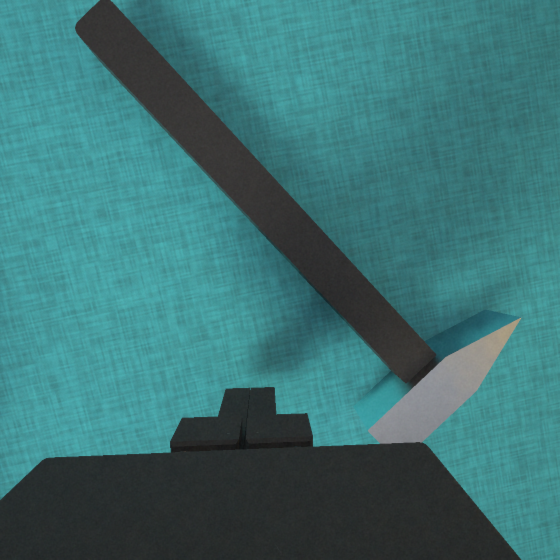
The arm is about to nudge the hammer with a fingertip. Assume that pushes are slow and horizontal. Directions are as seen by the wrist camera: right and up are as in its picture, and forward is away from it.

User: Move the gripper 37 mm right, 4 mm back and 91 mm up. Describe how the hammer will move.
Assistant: It slides, and turns clockwise by about 25° (seen from above).

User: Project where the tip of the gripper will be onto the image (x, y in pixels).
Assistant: [329, 210]

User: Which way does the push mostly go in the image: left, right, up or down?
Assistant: up

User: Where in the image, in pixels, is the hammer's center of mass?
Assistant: [404, 360]

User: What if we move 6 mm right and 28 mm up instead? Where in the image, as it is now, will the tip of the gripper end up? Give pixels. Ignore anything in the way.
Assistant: [263, 342]
